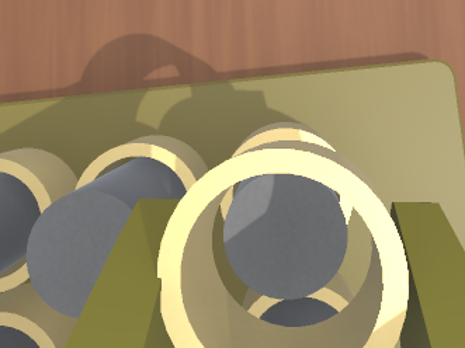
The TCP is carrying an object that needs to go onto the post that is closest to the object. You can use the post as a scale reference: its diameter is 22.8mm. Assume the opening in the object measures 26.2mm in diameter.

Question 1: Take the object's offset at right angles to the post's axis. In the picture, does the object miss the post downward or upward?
It misses upward in the picture.
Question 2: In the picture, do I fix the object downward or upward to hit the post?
Fix it downward in the picture.
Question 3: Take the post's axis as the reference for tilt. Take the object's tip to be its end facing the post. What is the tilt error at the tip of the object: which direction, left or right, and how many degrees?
Right, 4°
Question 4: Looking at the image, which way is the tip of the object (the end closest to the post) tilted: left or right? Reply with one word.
right
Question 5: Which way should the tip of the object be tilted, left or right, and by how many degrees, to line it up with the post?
Left, 4 degrees
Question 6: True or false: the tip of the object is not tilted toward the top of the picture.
True
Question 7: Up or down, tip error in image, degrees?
Down 3°
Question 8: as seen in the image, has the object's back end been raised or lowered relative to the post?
it's been raised.
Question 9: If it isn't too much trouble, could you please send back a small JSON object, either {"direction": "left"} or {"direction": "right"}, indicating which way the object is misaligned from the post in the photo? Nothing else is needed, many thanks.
{"direction": "right"}
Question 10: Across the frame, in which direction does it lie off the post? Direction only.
right
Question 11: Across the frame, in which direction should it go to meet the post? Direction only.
left
